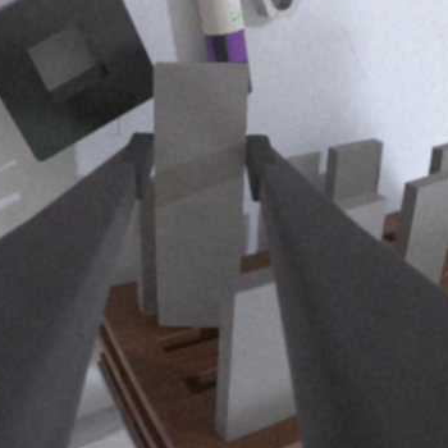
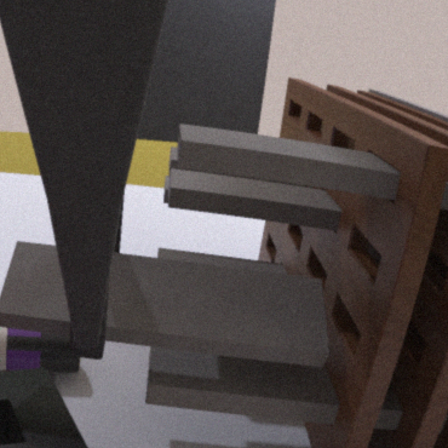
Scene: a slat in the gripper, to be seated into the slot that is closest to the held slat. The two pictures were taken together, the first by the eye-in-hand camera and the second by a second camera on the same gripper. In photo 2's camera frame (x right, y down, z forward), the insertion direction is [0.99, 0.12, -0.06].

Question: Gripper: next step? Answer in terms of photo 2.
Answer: Twist the slat 26° counterclockwise, as seen from its rear end. Then slide it straight in.
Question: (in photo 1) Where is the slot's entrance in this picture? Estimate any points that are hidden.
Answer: (197, 335)
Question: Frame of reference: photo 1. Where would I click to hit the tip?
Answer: (197, 321)
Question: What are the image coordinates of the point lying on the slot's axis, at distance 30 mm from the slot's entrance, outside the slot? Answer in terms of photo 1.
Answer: (198, 263)
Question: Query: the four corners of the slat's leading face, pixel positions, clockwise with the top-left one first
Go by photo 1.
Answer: (160, 314), (235, 316), (236, 327), (158, 325)
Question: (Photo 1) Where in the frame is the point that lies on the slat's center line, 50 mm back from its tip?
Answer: (199, 185)
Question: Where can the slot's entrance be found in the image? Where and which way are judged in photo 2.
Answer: (344, 324)
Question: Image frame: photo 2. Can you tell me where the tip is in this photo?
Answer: (322, 321)
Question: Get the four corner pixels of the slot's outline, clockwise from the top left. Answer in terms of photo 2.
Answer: (337, 294), (359, 335), (352, 358), (331, 315)
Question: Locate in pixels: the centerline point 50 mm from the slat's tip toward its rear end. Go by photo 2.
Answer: (139, 298)
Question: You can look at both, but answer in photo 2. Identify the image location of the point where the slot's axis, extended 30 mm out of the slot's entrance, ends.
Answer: (238, 311)
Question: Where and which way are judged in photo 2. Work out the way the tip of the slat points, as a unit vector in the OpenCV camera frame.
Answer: [0.99, 0.12, -0.06]
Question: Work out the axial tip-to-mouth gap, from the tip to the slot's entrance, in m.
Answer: 0.0064 m
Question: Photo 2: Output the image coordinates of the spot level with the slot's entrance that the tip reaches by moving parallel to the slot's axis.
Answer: (344, 324)
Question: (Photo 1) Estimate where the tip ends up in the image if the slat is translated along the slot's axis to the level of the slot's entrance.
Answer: (197, 335)
